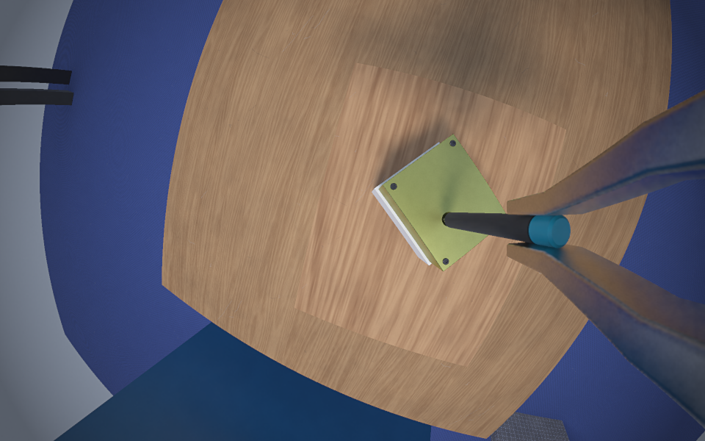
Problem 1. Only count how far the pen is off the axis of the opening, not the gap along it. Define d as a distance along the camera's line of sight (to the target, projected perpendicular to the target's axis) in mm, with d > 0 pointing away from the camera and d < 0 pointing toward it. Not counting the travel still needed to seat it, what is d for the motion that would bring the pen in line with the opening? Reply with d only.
4.3

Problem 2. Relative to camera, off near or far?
Near
